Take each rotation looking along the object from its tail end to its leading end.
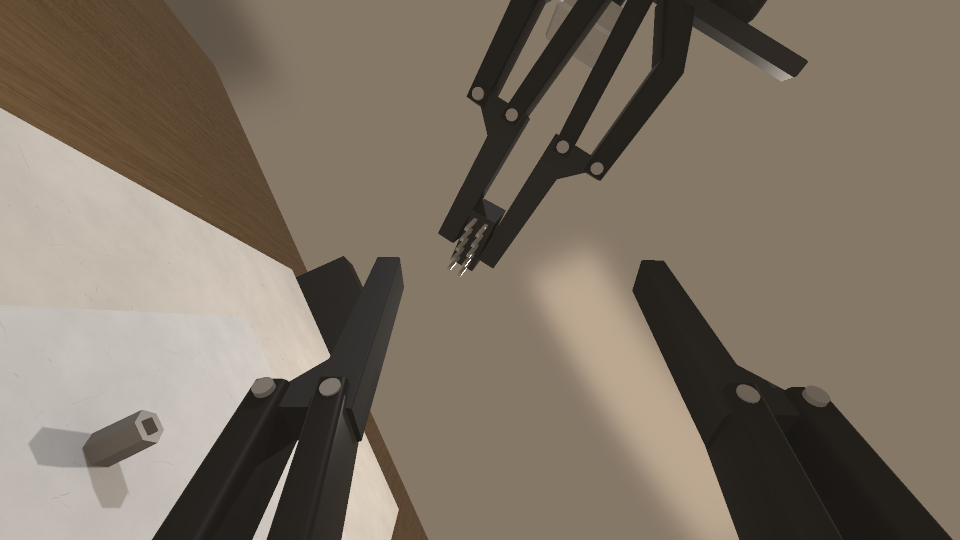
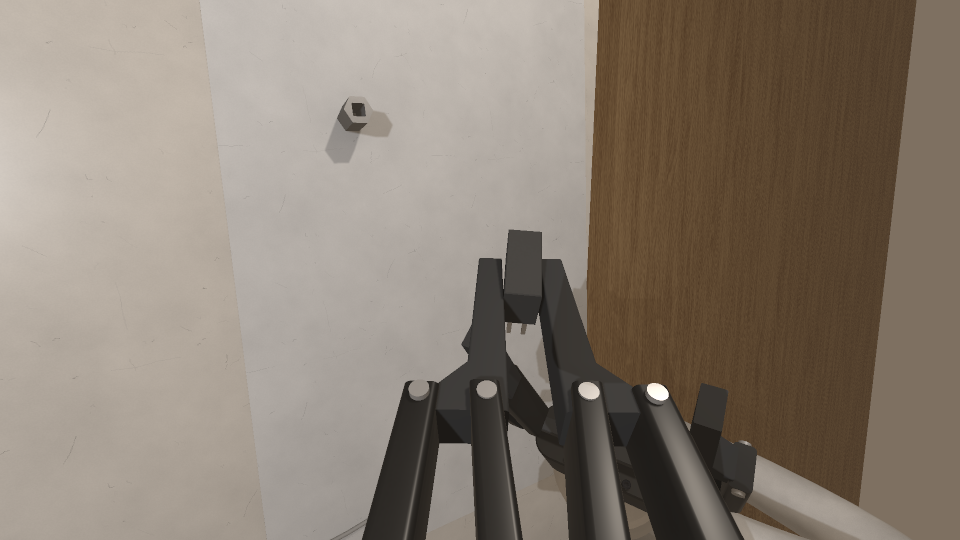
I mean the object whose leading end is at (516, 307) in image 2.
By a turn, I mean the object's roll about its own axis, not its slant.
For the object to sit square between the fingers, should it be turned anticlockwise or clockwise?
Anticlockwise
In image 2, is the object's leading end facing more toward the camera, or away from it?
Away
